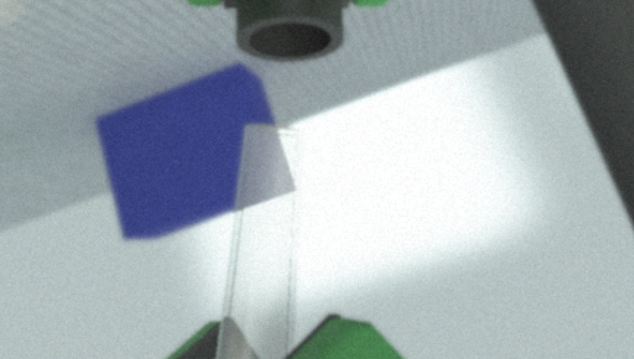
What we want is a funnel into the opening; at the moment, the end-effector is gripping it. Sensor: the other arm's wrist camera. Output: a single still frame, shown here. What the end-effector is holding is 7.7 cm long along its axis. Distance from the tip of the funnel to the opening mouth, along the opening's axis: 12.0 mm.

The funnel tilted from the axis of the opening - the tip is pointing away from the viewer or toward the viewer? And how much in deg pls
14° toward
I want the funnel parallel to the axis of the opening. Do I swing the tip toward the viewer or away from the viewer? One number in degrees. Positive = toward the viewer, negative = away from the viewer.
-14
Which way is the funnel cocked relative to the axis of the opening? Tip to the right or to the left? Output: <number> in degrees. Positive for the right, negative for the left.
6
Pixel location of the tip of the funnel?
[275, 127]
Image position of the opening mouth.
[289, 41]
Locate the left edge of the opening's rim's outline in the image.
[248, 41]
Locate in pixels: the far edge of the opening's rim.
[289, 57]
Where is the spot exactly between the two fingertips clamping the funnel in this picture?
[237, 346]
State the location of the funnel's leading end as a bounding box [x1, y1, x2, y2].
[246, 124, 304, 130]
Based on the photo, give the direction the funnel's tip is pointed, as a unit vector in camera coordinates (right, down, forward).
[0.09, -0.99, 0.13]
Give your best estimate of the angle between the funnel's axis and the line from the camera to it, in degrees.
87
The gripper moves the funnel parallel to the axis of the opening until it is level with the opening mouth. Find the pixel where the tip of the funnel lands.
[274, 41]
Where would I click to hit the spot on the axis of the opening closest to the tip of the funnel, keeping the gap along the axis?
[291, 127]
